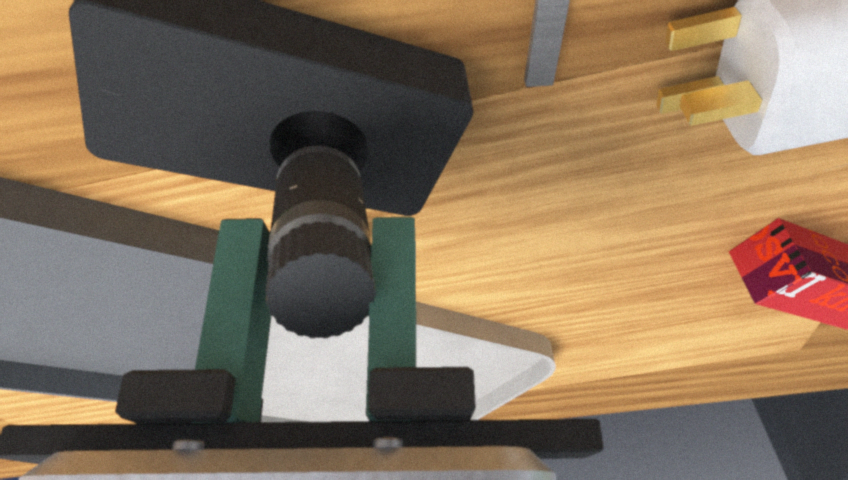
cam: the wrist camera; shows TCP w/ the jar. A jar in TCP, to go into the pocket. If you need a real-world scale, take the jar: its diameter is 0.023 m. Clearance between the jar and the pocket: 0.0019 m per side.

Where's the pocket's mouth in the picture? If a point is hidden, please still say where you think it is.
[319, 149]
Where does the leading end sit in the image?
[319, 181]
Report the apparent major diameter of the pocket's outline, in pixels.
100 px
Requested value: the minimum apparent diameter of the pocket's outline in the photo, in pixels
72 px
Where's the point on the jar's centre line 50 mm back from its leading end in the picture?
[321, 291]
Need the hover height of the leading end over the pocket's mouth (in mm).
5.3 mm
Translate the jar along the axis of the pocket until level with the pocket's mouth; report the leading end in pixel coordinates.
[320, 167]
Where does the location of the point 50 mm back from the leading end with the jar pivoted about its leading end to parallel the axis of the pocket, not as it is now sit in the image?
[309, 342]
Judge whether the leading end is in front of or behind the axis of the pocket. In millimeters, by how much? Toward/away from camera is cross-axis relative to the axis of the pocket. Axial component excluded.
behind, 7.0 mm
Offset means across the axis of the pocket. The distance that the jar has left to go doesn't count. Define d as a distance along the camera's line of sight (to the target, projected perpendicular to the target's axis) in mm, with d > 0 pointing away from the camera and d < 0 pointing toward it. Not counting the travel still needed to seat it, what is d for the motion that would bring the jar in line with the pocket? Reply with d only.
-7.0
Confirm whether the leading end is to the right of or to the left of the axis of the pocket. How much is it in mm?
right, 0.5 mm
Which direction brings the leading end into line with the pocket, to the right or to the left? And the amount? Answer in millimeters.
left, 0.5 mm
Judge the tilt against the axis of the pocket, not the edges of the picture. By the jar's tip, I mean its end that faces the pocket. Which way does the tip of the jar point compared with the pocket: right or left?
Left
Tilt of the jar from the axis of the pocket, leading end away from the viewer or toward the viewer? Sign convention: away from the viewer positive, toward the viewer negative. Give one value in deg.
19.6
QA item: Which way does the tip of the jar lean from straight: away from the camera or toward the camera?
The tip leans 19.6° away from the camera.
